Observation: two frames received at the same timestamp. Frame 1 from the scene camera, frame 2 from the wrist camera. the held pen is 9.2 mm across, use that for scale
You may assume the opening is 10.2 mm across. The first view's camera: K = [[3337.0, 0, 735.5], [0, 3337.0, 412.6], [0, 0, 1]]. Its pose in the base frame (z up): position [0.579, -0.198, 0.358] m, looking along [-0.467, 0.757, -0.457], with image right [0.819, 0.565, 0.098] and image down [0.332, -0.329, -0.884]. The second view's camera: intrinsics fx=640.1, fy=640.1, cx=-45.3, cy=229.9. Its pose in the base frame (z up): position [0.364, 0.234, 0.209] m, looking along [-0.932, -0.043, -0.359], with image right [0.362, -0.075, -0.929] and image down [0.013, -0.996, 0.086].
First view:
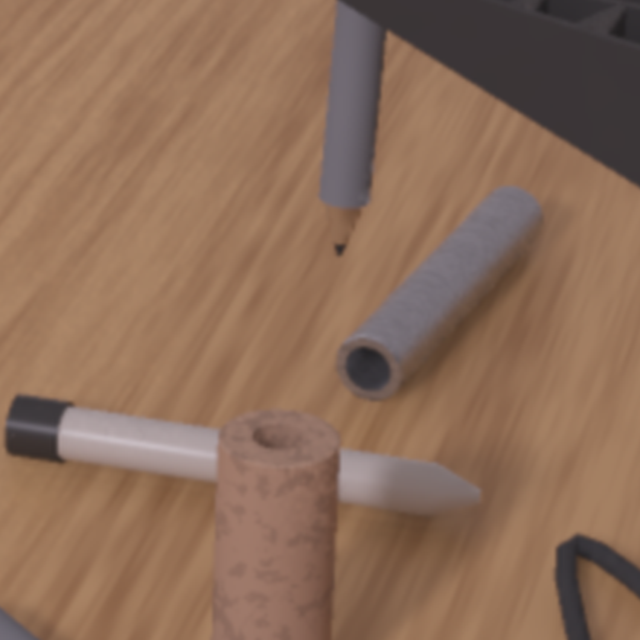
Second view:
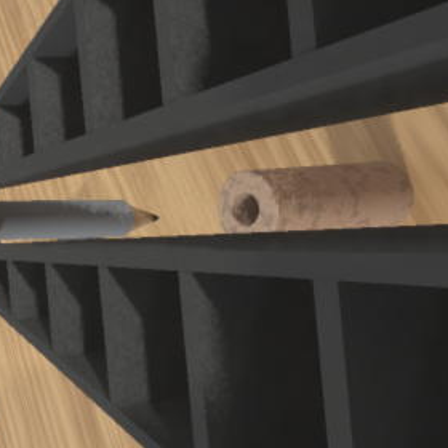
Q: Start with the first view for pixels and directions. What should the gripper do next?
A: Swing the held pen's tail end 3° left and 3° towards the camera, pivoting on its leading end. Move the held pen 9 mm left and 7 mm away from the camera. Then guide it straight in.
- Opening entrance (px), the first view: (279, 436)
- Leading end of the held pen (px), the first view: (339, 255)
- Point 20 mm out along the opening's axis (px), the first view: (283, 341)
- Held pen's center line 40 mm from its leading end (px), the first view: (359, 45)
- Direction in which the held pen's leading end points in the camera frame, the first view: [-0.14, 0.90, 0.41]
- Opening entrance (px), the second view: (245, 209)
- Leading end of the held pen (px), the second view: (158, 217)
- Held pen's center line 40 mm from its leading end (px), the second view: (19, 220)
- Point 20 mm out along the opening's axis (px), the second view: (192, 214)
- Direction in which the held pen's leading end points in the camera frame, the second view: [0.93, -0.02, 0.36]
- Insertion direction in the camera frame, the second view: [0.93, -0.09, 0.36]
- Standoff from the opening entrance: 41 mm
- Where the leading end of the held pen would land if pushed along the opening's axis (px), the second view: (278, 206)
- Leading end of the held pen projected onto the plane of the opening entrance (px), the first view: (329, 457)
